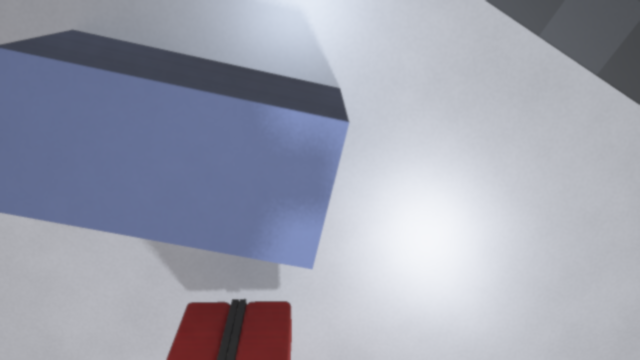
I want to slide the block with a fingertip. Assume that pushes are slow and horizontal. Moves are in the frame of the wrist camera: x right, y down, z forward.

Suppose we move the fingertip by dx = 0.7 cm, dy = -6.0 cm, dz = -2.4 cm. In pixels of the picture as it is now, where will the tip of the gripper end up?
(253, 74)

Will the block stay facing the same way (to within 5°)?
No
